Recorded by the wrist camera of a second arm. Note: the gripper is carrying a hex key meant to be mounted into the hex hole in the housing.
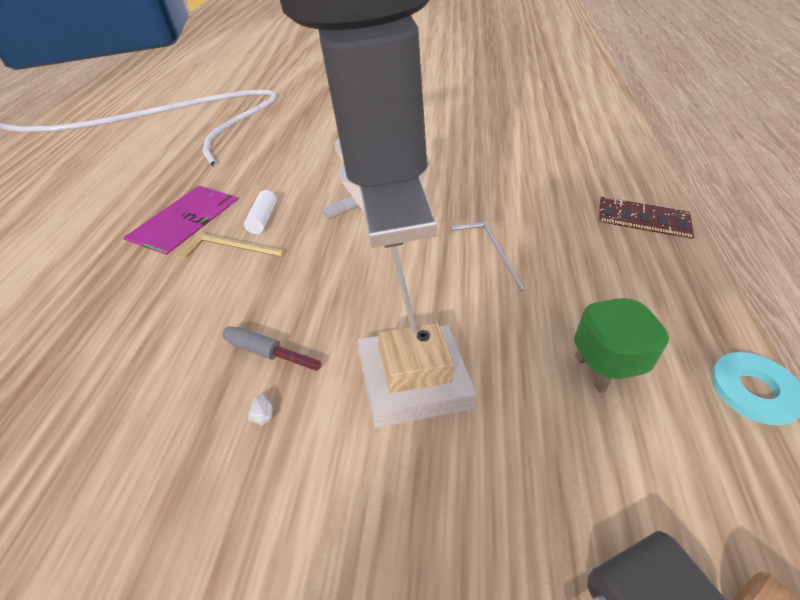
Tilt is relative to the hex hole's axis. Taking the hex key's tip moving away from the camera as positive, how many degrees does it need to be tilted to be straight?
10.1°

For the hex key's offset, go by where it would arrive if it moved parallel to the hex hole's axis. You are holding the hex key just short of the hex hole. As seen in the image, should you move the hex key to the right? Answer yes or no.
Yes

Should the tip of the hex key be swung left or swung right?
It should be swung left.
